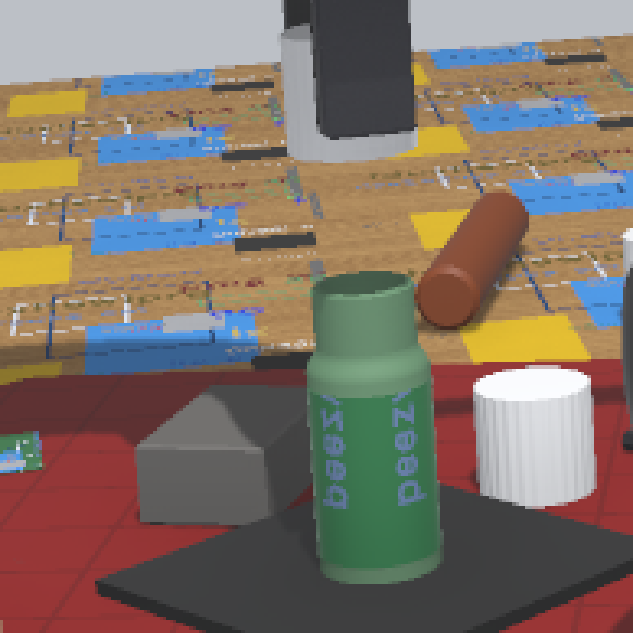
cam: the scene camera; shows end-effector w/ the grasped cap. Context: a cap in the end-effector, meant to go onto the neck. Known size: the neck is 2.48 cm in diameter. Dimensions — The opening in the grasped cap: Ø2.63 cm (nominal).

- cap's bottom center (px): [353, 148]
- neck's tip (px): [362, 283]
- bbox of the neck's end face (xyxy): [313, 270, 411, 296]
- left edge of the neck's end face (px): [313, 287]
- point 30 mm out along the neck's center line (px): [354, 161]
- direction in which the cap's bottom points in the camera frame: [0.05, 0.99, 0.16]
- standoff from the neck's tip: 33.3 mm
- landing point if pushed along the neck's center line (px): [362, 283]
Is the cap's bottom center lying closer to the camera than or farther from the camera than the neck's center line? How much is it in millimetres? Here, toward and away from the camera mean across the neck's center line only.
Unclear from this view: probably between 11.0 mm closer and 3.0 mm farther. A closer look or another angle would help.
